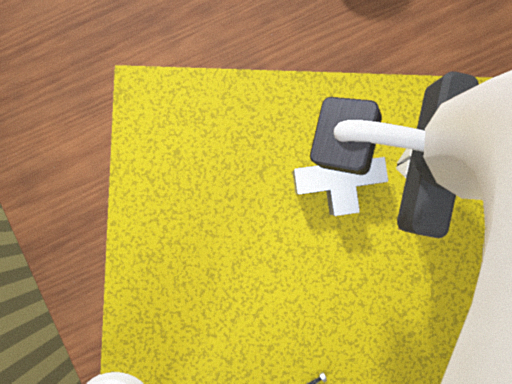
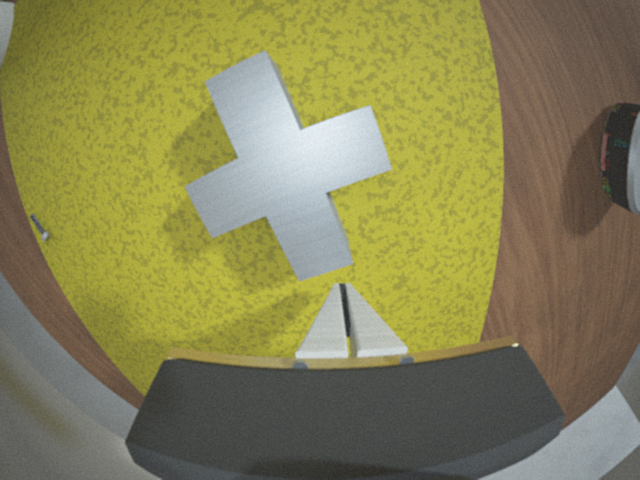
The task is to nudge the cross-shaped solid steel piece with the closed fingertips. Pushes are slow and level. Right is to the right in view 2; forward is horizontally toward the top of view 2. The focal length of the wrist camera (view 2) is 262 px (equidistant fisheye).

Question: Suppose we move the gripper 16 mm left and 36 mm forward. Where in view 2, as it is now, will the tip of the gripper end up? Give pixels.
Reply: [308, 222]

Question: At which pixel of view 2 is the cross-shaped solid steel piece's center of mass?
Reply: [286, 168]

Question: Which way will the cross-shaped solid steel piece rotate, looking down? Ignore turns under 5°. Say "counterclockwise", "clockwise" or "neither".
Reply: neither
